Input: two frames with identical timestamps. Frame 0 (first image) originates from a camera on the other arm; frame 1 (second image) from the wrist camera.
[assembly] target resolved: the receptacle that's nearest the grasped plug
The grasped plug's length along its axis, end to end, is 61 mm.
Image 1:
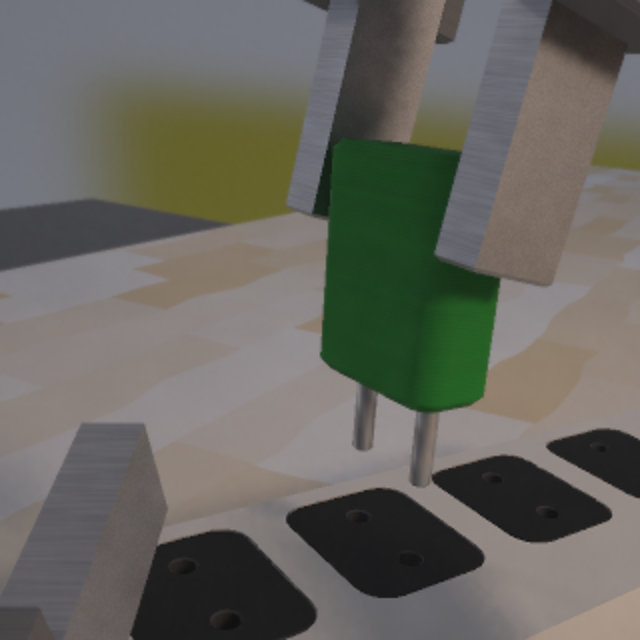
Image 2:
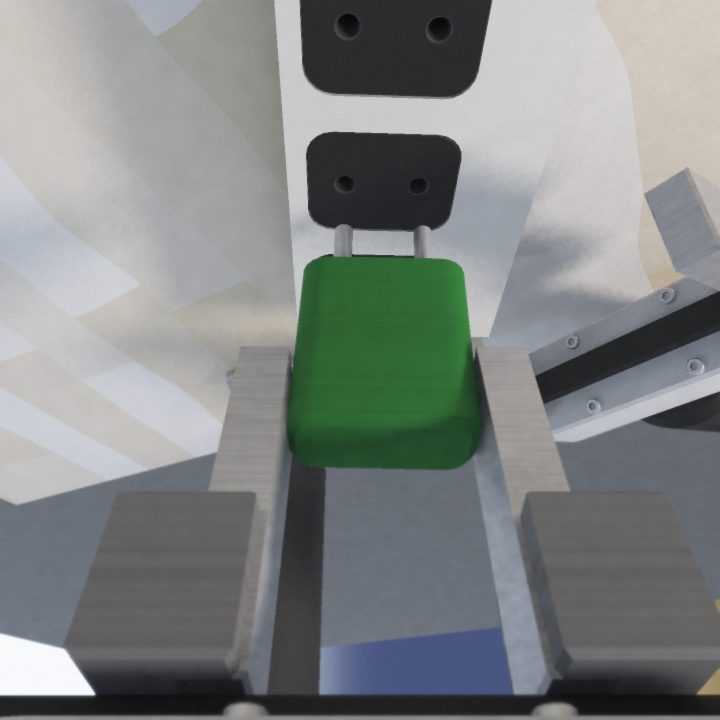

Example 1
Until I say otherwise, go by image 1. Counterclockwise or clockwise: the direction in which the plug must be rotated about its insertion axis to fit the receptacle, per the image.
clockwise
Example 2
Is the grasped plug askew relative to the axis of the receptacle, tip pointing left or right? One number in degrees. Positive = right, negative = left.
0
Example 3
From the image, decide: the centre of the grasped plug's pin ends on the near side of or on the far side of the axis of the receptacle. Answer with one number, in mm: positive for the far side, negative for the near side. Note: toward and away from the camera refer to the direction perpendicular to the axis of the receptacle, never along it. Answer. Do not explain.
0
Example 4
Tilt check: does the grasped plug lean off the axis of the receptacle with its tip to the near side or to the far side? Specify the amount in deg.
near side, 2 degrees
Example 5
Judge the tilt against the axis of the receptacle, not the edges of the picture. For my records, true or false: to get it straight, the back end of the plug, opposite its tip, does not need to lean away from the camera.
True
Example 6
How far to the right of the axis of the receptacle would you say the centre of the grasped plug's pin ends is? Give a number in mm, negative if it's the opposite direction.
0
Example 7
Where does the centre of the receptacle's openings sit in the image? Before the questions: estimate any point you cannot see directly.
(383, 536)
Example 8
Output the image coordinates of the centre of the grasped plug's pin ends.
(389, 465)
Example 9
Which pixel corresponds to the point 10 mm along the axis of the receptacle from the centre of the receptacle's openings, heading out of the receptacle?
(387, 494)
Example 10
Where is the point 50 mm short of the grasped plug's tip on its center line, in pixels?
(415, 211)
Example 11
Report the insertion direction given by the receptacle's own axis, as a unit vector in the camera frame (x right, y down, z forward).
[-0.09, 0.91, 0.41]
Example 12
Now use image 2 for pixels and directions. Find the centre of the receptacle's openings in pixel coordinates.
(381, 185)
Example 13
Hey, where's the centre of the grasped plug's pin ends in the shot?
(383, 230)
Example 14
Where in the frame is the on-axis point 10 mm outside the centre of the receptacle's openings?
(382, 211)
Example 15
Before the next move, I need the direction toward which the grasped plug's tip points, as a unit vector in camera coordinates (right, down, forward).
[0.02, -0.79, 0.61]
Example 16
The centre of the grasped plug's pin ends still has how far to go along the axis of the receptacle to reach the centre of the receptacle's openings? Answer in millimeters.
17 mm
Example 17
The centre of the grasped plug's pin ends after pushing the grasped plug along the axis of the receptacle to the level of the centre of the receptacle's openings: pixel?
(381, 185)
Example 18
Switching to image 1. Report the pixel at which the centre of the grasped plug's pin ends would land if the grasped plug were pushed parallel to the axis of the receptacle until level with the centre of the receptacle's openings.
(383, 536)
